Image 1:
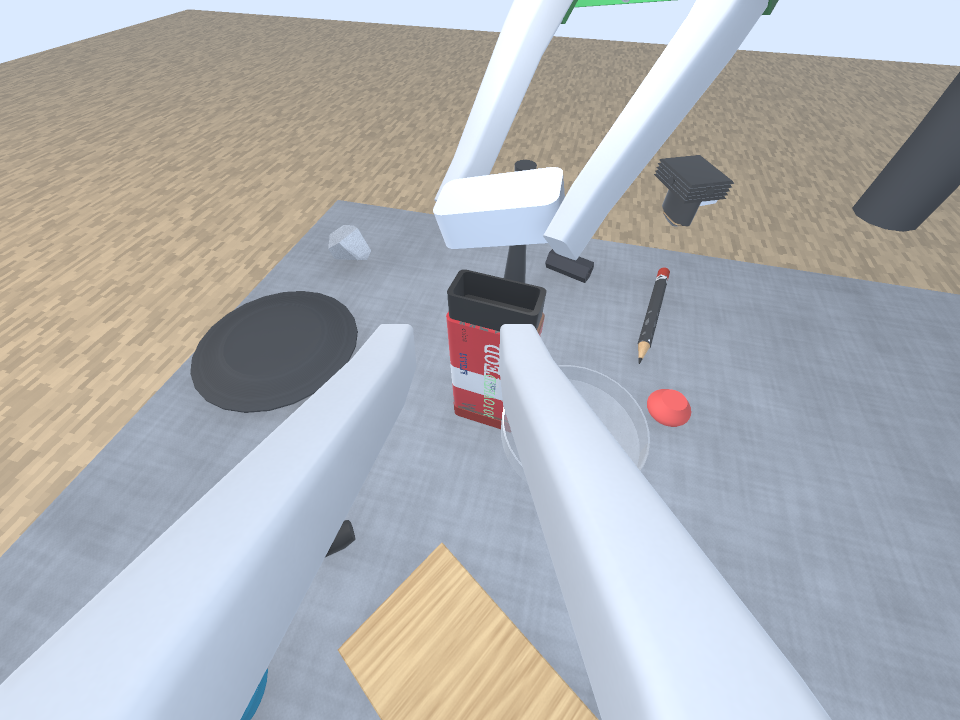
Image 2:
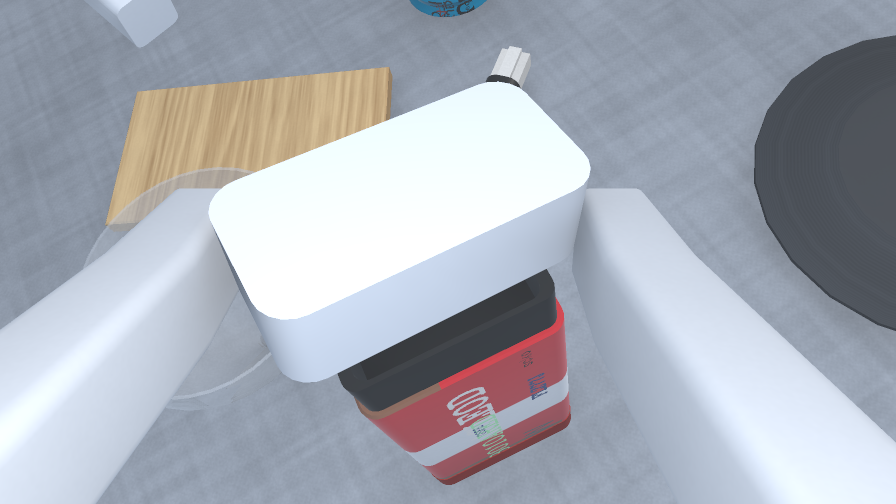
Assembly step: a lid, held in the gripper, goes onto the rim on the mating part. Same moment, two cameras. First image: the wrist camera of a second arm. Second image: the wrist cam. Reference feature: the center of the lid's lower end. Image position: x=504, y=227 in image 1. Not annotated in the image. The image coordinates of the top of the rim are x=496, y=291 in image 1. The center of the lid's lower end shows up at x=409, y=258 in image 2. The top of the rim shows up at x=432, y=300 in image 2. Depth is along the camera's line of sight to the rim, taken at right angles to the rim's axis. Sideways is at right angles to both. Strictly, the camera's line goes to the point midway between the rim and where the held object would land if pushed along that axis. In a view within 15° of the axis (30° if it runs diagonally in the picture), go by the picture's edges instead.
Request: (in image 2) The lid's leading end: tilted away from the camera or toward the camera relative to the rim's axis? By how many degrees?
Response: toward, 7°
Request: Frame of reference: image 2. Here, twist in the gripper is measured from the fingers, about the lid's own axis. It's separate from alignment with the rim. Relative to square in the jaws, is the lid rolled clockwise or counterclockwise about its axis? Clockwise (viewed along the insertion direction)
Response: counterclockwise
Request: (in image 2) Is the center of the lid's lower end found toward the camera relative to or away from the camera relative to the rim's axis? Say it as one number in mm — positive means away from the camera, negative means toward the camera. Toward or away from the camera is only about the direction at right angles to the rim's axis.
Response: -6
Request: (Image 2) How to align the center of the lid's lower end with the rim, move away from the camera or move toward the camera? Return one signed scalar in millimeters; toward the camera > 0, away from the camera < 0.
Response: -6
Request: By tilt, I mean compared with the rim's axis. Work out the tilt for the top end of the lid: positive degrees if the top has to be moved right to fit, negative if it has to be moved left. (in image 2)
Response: -13°
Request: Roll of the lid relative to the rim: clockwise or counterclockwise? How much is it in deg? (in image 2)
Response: counterclockwise, 7°
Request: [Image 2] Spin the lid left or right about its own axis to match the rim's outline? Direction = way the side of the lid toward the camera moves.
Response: left
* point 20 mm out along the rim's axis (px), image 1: x=498, y=255
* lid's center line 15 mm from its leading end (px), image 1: x=497, y=194
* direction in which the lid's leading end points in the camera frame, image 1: [0.24, 0.58, 0.78]
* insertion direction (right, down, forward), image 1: [-0.01, 0.62, 0.78]
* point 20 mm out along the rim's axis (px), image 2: x=411, y=255
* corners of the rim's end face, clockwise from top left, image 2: x=311, y=307, x=512, y=210, x=560, y=292, x=346, y=397
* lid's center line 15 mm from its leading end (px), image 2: x=404, y=191
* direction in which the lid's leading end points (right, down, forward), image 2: [0.00, 0.60, 0.80]
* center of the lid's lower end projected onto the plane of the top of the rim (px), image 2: x=443, y=325
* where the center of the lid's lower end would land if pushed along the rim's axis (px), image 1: x=501, y=283
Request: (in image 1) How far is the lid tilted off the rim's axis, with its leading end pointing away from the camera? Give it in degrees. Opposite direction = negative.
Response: 3
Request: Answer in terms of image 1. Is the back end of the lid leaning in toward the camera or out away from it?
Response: toward
